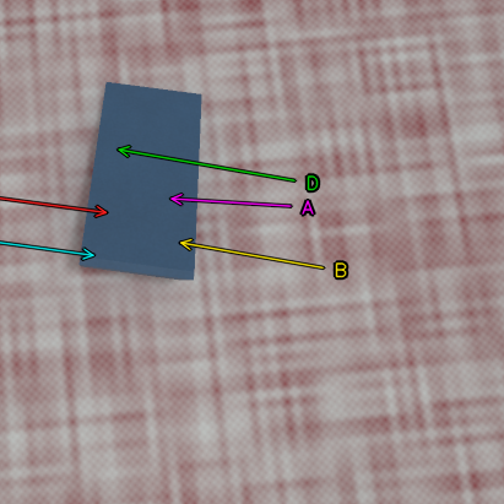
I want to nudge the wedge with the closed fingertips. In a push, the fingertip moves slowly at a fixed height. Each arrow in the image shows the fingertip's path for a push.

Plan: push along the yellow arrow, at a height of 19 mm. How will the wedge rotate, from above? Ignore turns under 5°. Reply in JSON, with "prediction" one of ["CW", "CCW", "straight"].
{"prediction": "CW"}

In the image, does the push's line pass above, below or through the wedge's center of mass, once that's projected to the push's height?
Below it

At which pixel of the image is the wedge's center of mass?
(141, 200)

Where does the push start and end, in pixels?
From (323, 267) to (181, 242)
